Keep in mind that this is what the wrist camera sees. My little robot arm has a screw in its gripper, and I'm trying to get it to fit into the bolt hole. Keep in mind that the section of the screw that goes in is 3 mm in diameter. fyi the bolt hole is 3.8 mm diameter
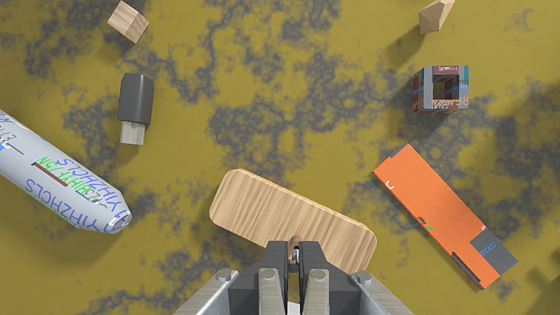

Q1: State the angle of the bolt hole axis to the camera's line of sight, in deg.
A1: 23.0

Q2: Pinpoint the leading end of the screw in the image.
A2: (296, 251)

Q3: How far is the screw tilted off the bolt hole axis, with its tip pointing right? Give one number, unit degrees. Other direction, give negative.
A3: 3.8

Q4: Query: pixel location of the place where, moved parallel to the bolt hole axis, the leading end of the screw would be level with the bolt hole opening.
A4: (296, 238)

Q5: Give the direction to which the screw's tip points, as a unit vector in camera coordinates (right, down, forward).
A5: [0.13, 0.04, 0.99]

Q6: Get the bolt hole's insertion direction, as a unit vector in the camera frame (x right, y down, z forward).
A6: [0.06, -0.01, 1.00]

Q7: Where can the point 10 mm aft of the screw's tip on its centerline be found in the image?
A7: (294, 260)

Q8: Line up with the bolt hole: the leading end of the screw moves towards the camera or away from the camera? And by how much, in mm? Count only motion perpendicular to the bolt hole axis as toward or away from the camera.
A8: 6.1 mm away

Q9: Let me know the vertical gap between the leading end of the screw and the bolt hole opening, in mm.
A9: 18.1

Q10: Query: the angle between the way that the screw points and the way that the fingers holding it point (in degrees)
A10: 17.0
